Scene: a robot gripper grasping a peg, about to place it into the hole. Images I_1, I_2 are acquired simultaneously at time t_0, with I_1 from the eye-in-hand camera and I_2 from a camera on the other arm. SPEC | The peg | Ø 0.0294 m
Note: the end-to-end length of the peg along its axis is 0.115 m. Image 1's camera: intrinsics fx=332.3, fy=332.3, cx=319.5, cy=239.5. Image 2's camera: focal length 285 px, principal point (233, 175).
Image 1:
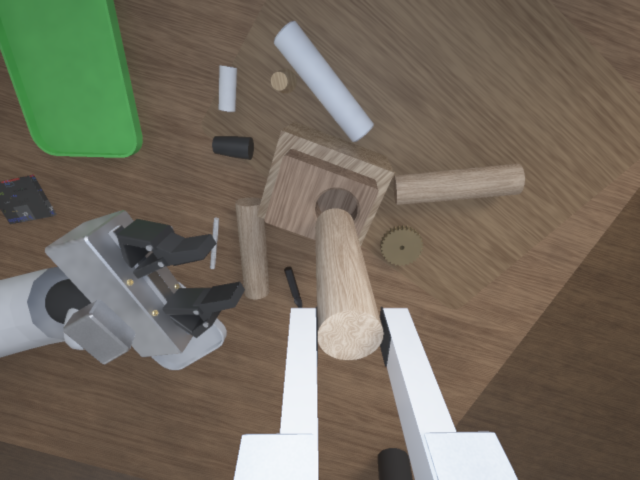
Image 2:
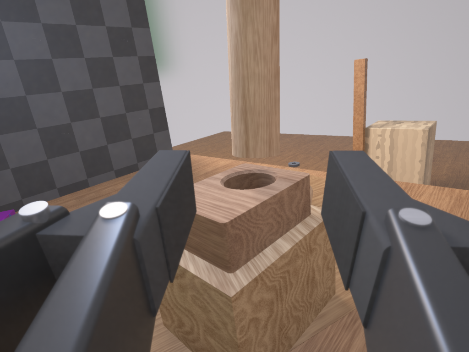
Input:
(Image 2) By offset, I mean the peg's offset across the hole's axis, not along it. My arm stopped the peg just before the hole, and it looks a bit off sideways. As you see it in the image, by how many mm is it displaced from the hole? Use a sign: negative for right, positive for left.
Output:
-6 mm

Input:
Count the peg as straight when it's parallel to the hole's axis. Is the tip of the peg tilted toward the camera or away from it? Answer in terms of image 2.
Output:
toward

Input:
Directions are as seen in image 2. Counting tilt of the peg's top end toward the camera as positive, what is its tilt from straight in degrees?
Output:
-5°

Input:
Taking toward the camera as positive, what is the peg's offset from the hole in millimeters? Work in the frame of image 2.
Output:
3 mm

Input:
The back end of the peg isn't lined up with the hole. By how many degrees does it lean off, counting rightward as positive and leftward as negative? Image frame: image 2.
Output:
+4°

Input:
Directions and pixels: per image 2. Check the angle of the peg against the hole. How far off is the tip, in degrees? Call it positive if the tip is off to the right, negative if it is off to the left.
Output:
-4°

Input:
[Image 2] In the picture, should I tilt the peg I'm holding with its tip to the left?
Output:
No
